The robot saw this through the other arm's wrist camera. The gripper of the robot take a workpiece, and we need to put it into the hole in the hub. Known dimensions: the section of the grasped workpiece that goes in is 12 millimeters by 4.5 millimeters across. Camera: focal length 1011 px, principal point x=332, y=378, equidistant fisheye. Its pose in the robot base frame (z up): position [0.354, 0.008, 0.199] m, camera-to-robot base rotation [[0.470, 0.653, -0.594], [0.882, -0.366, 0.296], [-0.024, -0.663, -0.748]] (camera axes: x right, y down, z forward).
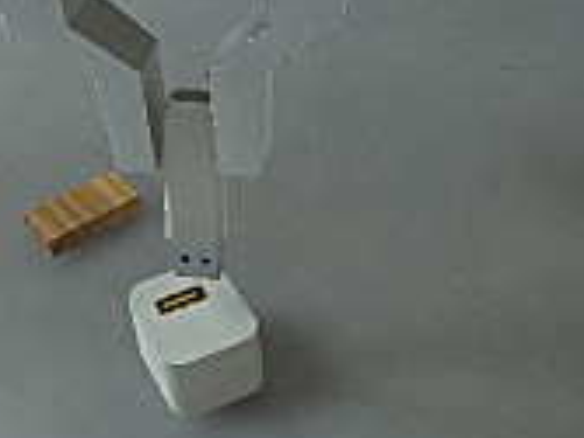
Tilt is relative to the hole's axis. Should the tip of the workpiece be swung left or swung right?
It should be swung right.

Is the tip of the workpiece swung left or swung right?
It's swung left.

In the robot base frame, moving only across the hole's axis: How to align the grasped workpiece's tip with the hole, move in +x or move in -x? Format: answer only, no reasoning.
-x

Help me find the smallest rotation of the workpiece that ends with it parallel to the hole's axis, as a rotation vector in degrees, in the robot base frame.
[6, 1, 0]

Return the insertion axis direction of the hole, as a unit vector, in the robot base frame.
[0.00, 0.00, -1.00]

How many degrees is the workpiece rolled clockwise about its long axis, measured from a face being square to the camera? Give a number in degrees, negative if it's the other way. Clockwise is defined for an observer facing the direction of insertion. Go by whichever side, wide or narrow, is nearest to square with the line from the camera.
14.1

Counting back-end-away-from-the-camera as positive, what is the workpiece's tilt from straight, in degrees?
3.1 degrees

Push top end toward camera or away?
toward

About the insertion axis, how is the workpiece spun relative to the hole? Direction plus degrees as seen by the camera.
CW 35.0°

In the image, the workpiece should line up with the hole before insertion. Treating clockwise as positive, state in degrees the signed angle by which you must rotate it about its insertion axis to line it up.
-35.0°

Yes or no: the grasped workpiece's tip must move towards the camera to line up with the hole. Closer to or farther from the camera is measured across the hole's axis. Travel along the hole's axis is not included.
no

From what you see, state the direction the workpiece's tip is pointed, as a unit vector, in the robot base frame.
[0.03, -0.10, -0.99]
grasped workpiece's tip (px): x=198, y=273
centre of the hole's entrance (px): x=181, y=299
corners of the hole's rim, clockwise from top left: x=154, y=302, x=199, y=285, x=207, y=297, x=162, y=314
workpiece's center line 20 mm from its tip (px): x=195, y=206
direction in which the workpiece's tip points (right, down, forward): [-0.06, 0.71, 0.70]
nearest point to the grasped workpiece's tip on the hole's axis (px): x=175, y=270
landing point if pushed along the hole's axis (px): x=202, y=302
